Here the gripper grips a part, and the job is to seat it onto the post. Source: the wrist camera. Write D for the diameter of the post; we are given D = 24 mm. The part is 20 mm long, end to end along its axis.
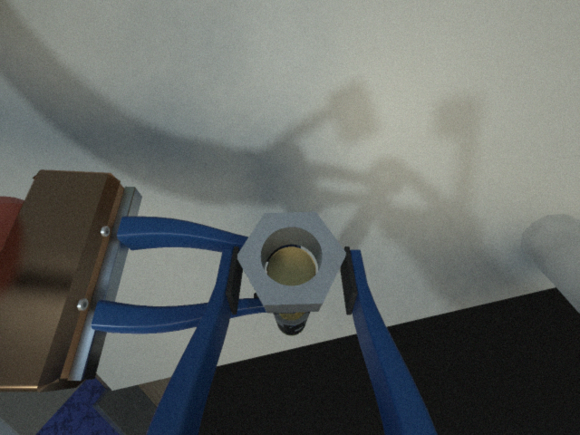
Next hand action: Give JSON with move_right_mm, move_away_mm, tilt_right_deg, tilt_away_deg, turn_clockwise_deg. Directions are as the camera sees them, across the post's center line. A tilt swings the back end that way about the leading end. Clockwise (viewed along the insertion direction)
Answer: {"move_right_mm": -0.1, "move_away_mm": 0.1, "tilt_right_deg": 0, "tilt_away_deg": 0, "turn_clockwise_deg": 0}

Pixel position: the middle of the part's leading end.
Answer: (291, 269)

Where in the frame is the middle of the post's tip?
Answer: (291, 269)

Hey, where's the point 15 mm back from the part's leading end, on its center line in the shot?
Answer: (291, 259)

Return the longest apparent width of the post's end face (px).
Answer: 47

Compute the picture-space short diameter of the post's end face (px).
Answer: 45

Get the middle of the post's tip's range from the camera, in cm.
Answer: 14.0 cm

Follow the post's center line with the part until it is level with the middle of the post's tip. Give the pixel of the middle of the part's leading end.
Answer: (291, 269)

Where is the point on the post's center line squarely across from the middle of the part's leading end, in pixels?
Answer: (291, 269)

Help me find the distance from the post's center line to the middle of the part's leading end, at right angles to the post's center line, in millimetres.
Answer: 0.1
